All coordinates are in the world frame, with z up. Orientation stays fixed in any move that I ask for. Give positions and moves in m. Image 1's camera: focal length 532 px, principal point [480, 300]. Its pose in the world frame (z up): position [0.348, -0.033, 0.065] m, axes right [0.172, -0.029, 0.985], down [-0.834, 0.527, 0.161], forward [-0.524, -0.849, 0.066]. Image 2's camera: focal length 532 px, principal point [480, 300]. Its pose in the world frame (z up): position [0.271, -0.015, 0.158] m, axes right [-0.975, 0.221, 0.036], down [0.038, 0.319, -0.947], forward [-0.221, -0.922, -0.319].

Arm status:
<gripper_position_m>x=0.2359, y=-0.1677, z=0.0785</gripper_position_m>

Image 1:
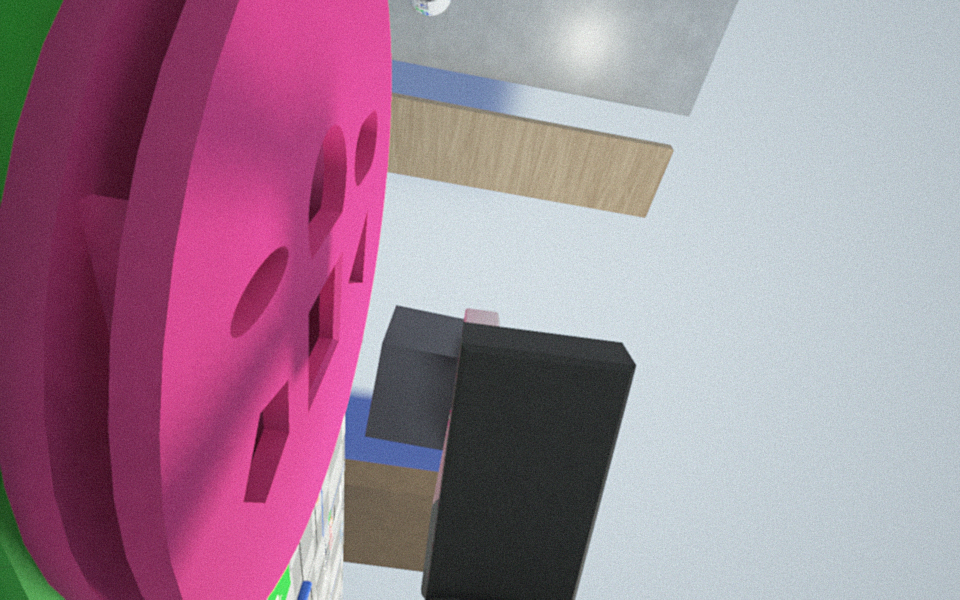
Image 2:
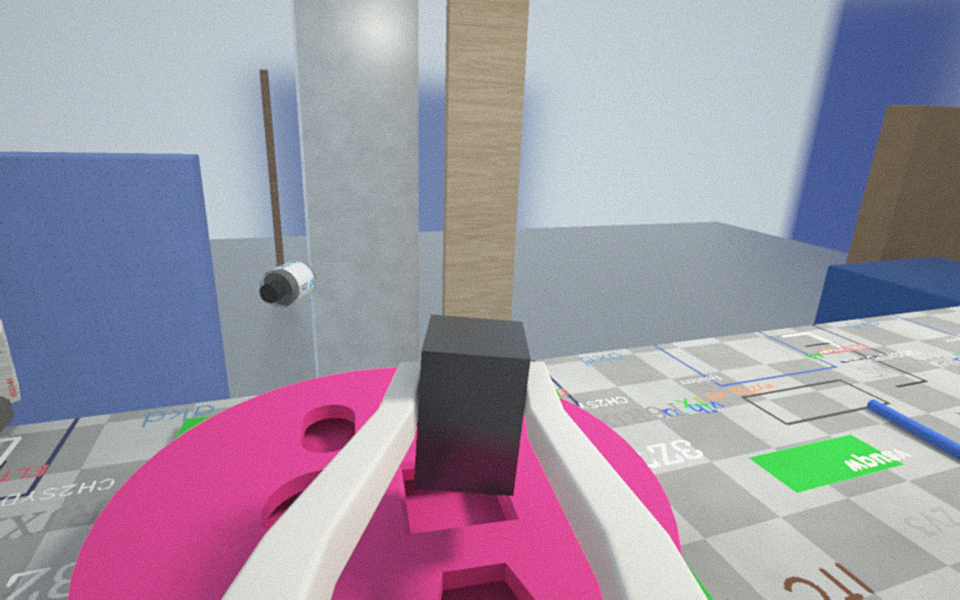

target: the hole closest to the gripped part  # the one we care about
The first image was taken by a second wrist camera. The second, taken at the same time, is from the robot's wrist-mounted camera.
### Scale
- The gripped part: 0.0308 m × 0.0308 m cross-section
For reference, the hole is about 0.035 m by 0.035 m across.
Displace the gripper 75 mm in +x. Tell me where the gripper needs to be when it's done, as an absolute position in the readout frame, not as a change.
x=0.3109, y=-0.1677, z=0.0785
